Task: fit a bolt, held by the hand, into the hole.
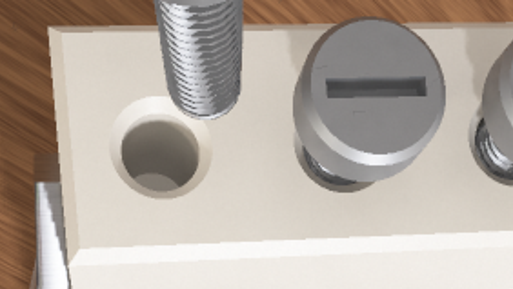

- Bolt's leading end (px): (204, 84)
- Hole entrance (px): (161, 147)
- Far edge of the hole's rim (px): (167, 109)
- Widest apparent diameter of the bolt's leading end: 73 px
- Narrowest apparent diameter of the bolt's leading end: 72 px
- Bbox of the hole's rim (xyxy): [121, 108, 200, 187]
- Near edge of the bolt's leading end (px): (198, 120)
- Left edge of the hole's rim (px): (121, 138)
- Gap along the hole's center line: 1.08 cm
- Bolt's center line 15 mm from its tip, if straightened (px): (214, 36)
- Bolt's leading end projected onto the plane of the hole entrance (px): (198, 114)

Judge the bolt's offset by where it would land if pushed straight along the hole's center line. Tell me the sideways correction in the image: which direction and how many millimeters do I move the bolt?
Left, 5.1 mm

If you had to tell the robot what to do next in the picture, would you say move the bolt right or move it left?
I'd say move it left.

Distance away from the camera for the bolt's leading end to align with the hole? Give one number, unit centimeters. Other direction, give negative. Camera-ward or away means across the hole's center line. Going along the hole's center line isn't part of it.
-0.70
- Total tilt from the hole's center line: 7°
